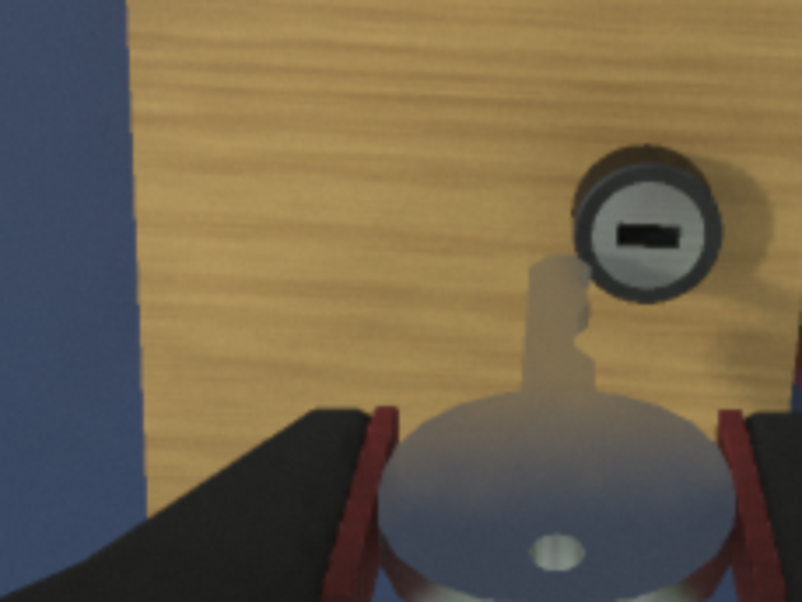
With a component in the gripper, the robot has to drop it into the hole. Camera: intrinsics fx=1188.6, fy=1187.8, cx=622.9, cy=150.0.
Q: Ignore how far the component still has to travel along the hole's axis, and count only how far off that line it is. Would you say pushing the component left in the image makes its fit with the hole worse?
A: Yes
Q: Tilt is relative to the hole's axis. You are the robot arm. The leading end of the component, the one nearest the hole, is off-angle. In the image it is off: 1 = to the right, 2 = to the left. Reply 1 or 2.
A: 1
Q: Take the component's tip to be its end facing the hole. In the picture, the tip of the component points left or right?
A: right
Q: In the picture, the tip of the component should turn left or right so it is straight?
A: left
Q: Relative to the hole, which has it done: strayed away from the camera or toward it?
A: away
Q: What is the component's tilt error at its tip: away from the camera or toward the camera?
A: The tip is off by 4° toward the camera.
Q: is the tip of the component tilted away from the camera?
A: no
